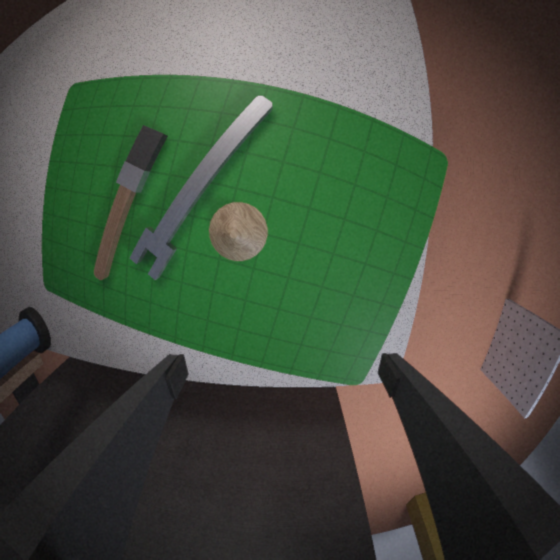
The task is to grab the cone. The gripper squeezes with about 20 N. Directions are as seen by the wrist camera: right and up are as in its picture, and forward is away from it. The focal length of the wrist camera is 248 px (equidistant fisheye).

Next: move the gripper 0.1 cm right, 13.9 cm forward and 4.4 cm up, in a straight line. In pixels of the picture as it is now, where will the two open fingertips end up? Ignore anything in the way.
[237, 274] and [327, 274]

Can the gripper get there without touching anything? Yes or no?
Yes

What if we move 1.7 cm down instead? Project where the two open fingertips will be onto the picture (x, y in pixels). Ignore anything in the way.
[190, 395] and [375, 395]

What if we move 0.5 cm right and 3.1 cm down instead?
[202, 421] and [380, 418]
